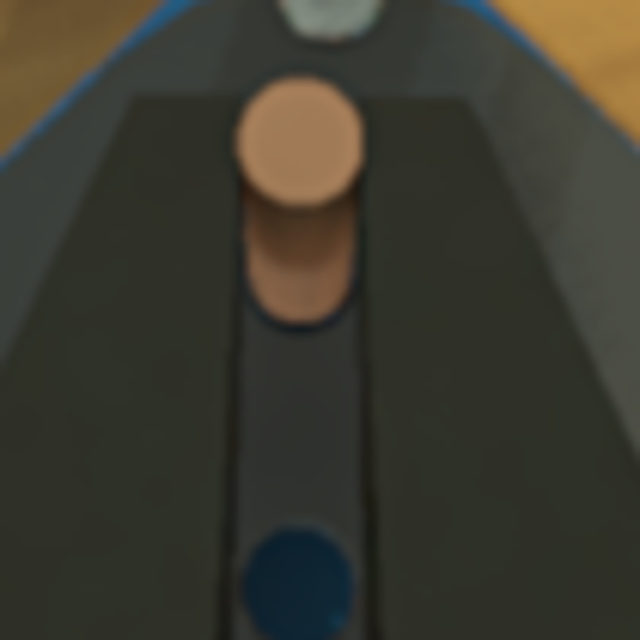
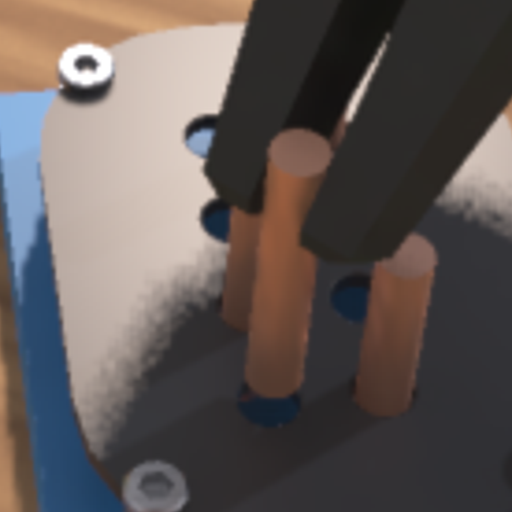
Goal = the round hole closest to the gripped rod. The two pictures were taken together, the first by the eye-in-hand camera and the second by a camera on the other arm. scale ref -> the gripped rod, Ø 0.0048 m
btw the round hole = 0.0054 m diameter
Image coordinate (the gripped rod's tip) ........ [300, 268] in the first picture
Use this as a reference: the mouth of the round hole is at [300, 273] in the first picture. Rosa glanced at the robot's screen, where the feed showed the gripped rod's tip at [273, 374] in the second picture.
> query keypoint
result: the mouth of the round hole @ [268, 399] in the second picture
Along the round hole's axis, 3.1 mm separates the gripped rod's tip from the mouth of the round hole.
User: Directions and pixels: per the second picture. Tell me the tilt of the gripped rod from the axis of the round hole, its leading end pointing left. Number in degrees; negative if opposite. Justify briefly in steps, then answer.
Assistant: Leading end at [273, 374]
20 mm back along its center line: [292, 221]
If it were straight, that would be at [292, 220]
The difference has a component of 0.2 px left
At about 12.7 px/mm, that's 0.2 / 12.7 = 0.0 mm
Its back end leans asin(0.0 / 20) = 0° that way
So: 0
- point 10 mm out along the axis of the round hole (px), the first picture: [300, 236]
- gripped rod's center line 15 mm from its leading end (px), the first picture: [300, 207]
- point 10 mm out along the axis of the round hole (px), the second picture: [277, 325]
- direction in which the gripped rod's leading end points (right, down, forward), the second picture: [-0.04, 0.75, 0.66]
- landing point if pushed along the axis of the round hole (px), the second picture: [270, 397]
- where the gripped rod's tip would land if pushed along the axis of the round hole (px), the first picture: [300, 279]
